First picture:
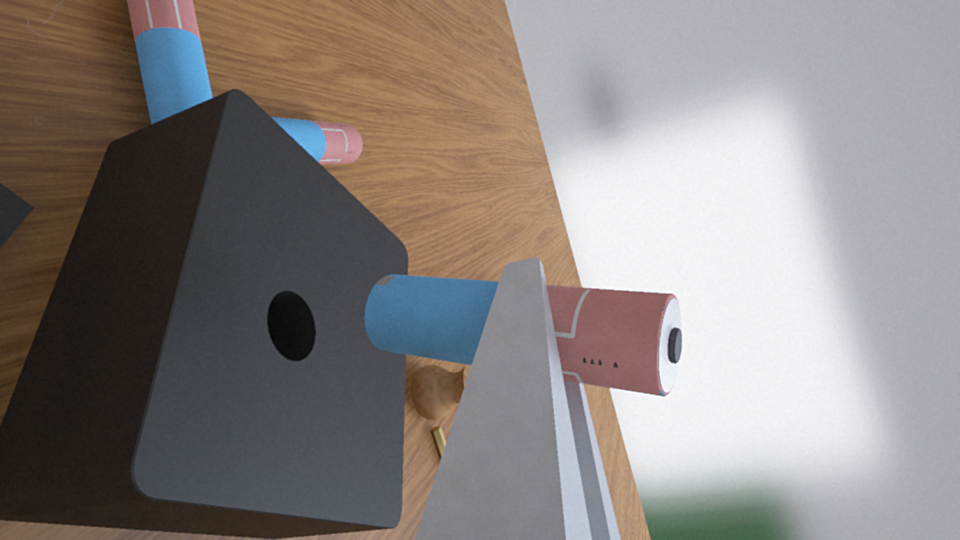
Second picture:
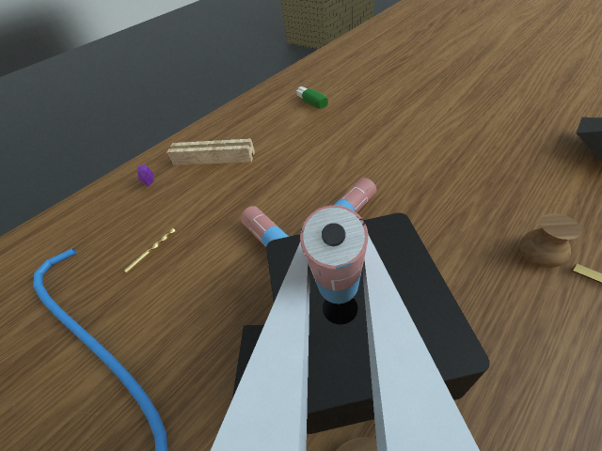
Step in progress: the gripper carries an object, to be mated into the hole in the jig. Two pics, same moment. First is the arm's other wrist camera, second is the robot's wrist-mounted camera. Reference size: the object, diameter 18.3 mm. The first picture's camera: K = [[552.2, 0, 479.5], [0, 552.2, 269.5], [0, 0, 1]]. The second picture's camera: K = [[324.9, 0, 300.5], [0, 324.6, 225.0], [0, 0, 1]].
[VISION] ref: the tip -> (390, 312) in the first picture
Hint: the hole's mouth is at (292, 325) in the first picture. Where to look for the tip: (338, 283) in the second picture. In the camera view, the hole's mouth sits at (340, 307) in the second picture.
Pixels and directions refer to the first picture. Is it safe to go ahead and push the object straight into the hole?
Not yet. Swing the object's tail end 15° toward the top of the picture and 14° away from the viewer, pivoting on its tip. Move the object 2.5 mm toward the top of the picture and 2.4 mm away from the viewer. Then slide it straight in.
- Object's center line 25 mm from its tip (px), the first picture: (479, 322)
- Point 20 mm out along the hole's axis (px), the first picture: (357, 309)
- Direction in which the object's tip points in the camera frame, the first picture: [-0.85, -0.05, 0.53]
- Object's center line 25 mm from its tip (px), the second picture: (336, 270)
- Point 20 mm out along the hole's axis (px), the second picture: (338, 288)
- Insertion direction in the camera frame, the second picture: [0.12, 0.66, 0.74]
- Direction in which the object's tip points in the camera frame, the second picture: [0.12, 0.36, 0.92]
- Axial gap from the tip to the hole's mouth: 30.0 mm
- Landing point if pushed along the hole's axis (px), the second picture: (340, 313)
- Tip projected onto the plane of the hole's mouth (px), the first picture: (289, 336)
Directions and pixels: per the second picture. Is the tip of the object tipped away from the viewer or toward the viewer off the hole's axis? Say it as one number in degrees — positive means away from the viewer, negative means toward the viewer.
+20
